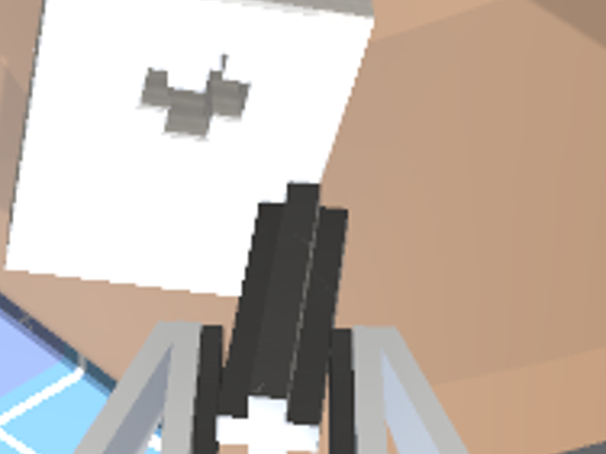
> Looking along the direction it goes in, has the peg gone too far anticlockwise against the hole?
Yes
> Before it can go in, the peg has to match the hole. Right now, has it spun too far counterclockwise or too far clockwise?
counterclockwise
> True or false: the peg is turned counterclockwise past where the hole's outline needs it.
True
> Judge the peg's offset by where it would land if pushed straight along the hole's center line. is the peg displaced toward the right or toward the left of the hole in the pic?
toward the right
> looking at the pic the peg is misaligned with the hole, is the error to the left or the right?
to the right
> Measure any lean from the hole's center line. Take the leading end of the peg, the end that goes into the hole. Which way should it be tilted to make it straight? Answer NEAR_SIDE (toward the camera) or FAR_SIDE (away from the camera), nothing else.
NEAR_SIDE
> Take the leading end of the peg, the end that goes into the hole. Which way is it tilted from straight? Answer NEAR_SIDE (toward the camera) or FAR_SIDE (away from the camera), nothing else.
FAR_SIDE
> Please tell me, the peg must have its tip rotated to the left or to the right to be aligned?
To the left.
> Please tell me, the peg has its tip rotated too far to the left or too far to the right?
Too far to the right.
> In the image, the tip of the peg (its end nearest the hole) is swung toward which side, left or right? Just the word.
right
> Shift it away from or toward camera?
Toward
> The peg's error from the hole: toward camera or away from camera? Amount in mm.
Away from camera, 14 mm.
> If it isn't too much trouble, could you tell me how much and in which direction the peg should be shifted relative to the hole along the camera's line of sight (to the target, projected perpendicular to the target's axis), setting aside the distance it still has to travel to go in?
14 mm toward the camera
